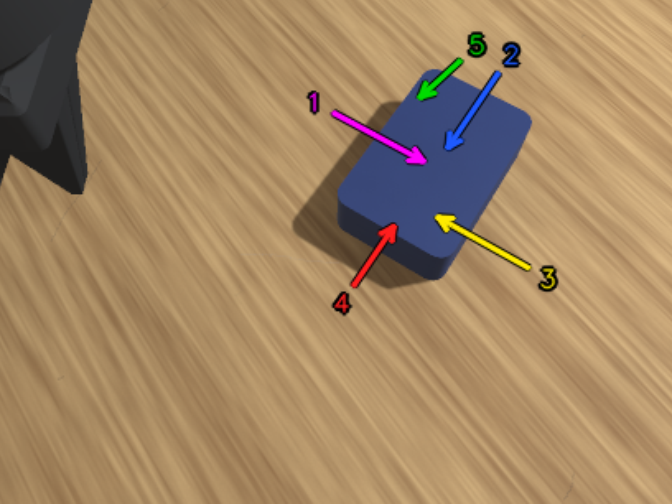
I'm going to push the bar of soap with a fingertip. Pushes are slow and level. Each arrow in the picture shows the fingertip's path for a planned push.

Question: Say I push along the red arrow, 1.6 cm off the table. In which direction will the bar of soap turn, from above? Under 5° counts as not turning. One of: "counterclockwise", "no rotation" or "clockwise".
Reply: no rotation
